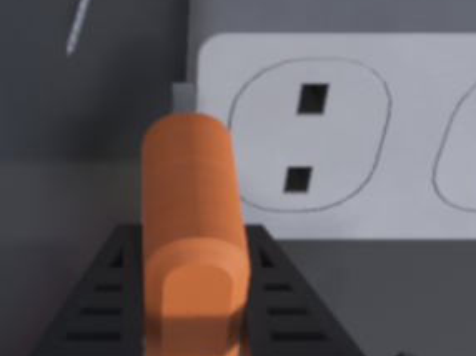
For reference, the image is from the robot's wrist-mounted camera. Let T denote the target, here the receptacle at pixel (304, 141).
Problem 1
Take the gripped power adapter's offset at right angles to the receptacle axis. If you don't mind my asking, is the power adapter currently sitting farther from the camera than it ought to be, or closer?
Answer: closer
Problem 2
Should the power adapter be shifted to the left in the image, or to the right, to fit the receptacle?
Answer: It should be shifted to the right.
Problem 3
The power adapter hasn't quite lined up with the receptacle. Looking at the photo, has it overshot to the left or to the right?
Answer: It has overshot to the left.
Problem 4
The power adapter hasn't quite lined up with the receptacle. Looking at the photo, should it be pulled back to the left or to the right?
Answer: It should be pulled back to the right.
